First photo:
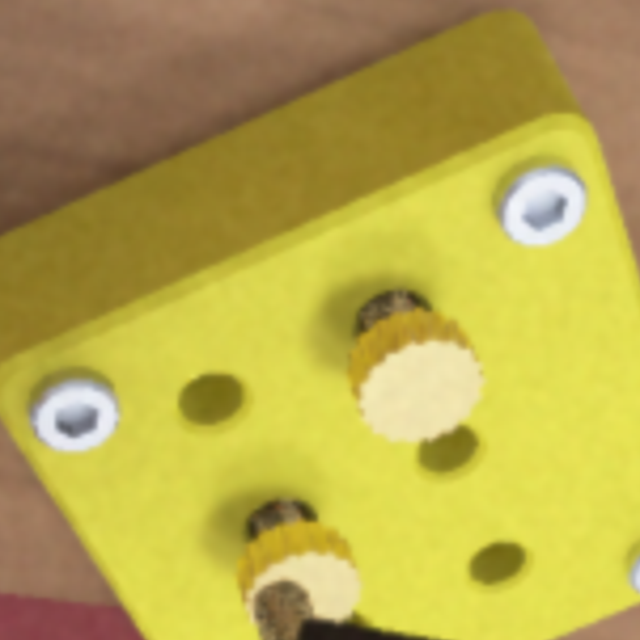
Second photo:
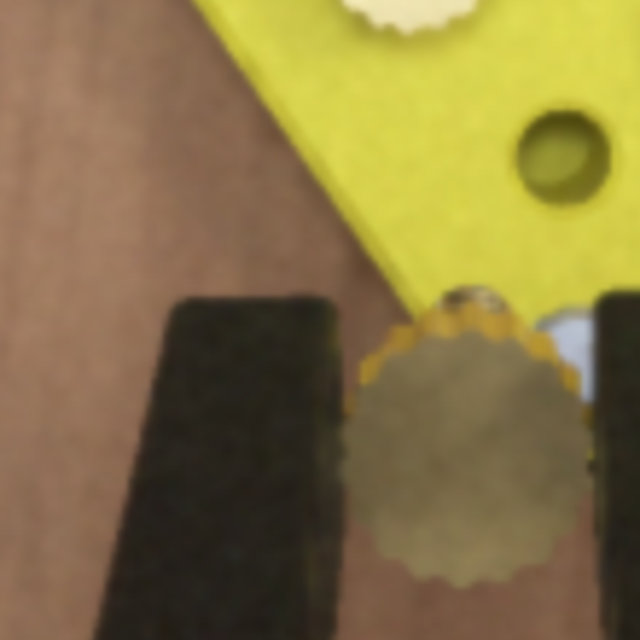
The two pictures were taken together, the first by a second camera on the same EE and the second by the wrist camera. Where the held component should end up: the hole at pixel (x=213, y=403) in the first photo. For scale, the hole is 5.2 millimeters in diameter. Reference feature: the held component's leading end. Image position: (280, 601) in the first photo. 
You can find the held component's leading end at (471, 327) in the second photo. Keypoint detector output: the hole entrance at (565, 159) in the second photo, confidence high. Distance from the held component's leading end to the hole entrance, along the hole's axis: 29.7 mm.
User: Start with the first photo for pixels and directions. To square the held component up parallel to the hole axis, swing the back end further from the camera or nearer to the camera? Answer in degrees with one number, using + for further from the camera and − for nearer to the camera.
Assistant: +6
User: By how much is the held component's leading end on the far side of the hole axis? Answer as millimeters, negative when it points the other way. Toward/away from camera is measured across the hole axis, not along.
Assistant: -7.9
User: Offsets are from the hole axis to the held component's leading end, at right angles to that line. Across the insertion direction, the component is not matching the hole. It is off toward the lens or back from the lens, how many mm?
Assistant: Toward the lens, 7.9 mm.
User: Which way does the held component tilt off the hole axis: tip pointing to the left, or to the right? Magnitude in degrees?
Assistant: right, 2 deg
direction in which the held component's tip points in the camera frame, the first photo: [-0.19, -0.69, 0.70]
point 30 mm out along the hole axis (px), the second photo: (636, 246)
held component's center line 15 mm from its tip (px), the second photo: (468, 428)
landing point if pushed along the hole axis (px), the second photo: (430, 226)
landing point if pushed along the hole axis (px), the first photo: (190, 325)
